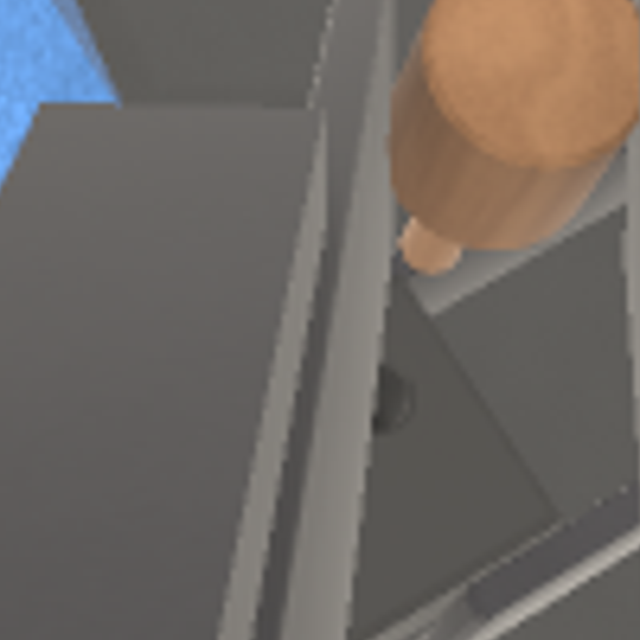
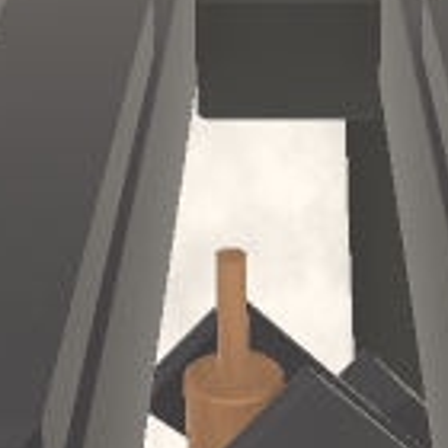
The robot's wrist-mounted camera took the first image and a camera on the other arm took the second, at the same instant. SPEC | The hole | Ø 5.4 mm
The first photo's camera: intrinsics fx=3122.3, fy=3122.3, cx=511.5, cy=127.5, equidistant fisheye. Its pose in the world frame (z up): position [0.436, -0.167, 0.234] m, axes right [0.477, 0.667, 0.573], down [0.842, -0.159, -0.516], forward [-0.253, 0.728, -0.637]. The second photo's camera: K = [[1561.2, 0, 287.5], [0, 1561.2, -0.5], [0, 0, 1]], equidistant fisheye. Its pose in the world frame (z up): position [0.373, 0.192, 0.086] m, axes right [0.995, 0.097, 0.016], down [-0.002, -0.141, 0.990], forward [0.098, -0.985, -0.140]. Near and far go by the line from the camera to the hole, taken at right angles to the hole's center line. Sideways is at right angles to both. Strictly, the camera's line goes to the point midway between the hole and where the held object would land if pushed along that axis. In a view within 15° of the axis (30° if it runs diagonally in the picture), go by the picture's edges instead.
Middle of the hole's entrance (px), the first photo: (375, 396)
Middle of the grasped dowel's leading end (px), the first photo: (430, 244)
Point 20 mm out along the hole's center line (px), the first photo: (427, 313)
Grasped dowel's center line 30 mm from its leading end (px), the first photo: (522, 86)
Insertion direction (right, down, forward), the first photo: [-0.22, 0.36, 0.91]
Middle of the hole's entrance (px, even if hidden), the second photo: (258, 100)
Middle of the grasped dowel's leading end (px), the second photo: (230, 254)
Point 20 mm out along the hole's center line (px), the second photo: (259, 237)
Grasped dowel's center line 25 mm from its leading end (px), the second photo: (234, 407)
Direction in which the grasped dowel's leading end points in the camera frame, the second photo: [0.00, -0.94, -0.34]
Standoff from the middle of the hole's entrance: 21.4 mm
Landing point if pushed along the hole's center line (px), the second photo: (228, 107)
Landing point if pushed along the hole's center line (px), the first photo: (374, 338)
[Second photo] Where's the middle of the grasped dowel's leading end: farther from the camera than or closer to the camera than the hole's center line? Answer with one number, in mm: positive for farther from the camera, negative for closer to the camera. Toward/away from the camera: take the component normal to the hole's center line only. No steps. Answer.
-2.3
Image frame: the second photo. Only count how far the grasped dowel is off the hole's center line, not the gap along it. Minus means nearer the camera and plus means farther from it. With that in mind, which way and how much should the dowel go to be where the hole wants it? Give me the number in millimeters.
+2.3 mm
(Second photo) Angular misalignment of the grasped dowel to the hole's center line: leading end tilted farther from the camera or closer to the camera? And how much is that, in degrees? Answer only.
Closer, 1.0°
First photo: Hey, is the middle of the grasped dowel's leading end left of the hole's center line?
Yes
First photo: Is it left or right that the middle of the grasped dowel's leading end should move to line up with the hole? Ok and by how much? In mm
Right, 2.3 mm
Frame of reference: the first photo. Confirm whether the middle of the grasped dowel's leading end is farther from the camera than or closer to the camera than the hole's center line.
Farther
